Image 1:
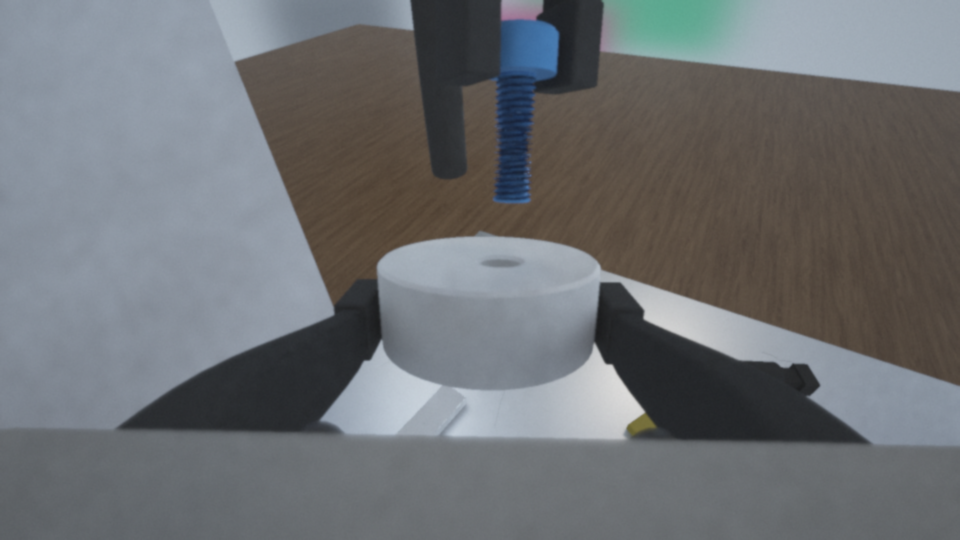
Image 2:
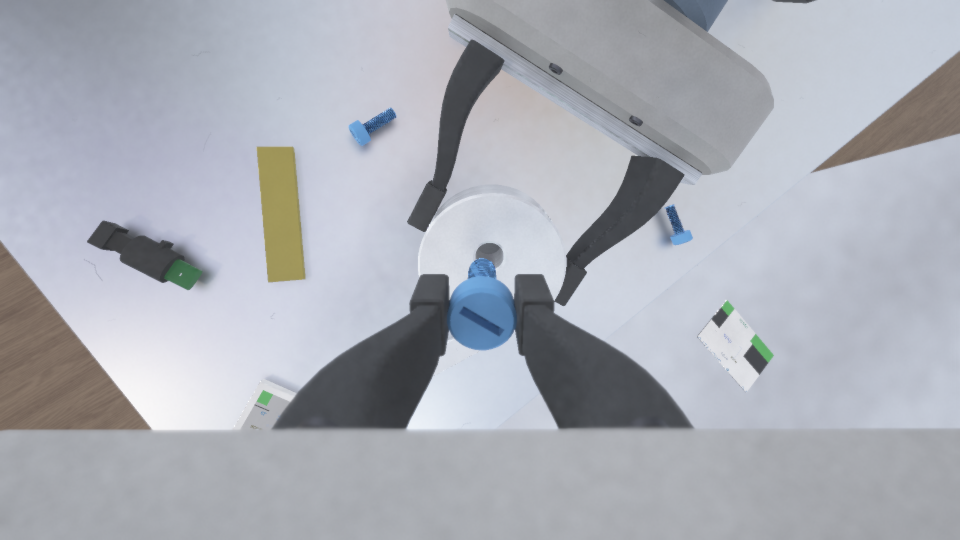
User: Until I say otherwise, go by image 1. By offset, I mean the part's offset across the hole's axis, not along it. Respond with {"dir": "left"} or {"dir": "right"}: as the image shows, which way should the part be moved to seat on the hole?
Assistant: {"dir": "left"}
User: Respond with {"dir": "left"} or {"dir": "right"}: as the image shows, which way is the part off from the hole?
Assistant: {"dir": "right"}
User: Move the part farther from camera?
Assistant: No
